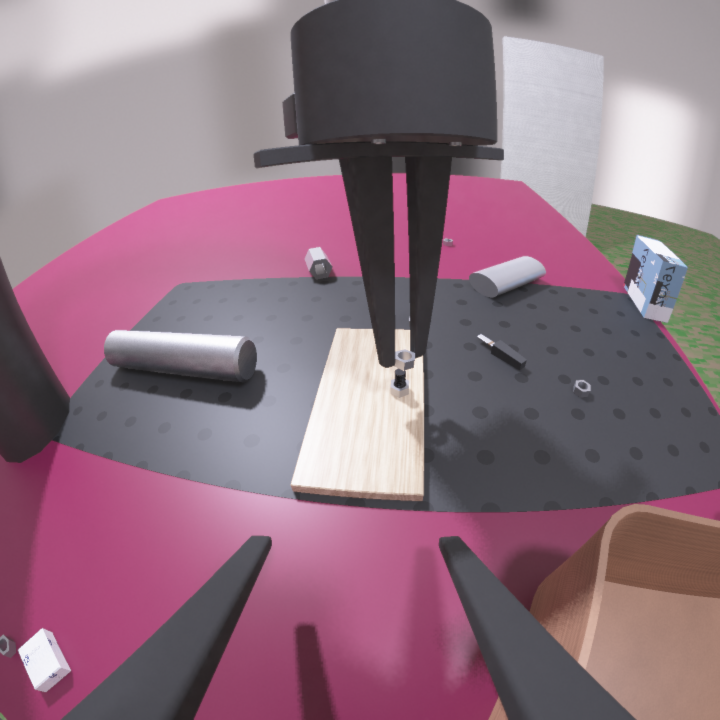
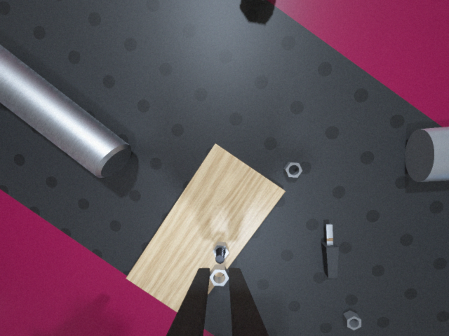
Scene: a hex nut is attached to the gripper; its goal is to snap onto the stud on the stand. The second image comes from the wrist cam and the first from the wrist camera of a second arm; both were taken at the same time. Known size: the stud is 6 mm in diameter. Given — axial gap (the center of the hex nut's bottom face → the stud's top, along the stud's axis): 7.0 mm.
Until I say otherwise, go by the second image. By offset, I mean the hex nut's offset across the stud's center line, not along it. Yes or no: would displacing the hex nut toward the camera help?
Yes

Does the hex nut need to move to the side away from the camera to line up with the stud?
No

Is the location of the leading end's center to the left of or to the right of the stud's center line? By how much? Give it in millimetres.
right, 0.5 mm
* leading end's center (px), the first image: (404, 364)
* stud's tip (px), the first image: (400, 371)
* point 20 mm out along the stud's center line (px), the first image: (400, 339)
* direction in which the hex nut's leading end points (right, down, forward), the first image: [0.00, 0.80, 0.60]
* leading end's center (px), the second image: (219, 271)
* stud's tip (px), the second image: (219, 259)
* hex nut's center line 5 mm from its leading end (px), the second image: (219, 277)
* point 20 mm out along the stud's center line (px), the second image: (217, 283)
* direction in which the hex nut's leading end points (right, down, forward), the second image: [-0.02, -0.11, 0.99]
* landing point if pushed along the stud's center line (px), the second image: (220, 264)
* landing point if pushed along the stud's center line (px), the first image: (403, 374)

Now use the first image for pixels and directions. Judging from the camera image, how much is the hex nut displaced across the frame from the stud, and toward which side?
1.9 mm toward the right

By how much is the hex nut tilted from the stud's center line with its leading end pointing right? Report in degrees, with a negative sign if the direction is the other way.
-4

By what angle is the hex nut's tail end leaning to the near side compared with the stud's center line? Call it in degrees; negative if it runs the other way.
-2

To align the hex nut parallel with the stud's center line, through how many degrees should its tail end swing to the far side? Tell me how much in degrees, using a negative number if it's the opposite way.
-2
